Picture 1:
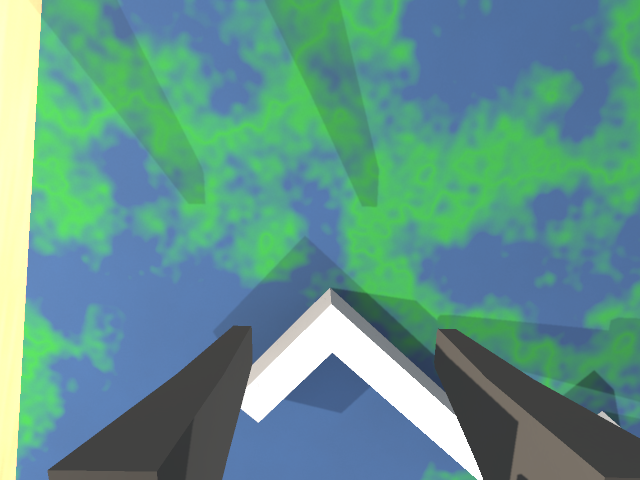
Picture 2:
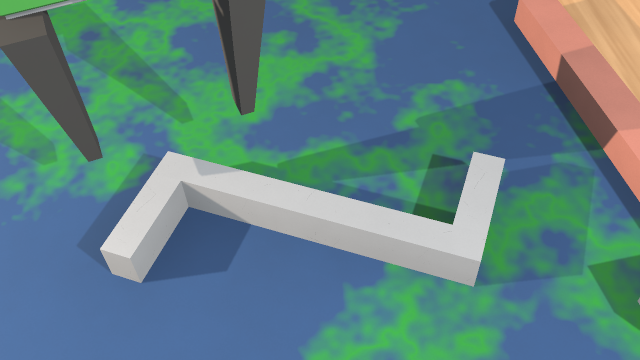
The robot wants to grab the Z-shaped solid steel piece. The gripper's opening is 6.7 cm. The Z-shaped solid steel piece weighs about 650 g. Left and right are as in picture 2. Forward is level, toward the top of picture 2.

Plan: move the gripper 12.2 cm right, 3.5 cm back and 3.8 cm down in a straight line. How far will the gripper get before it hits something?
About 7.7 cm
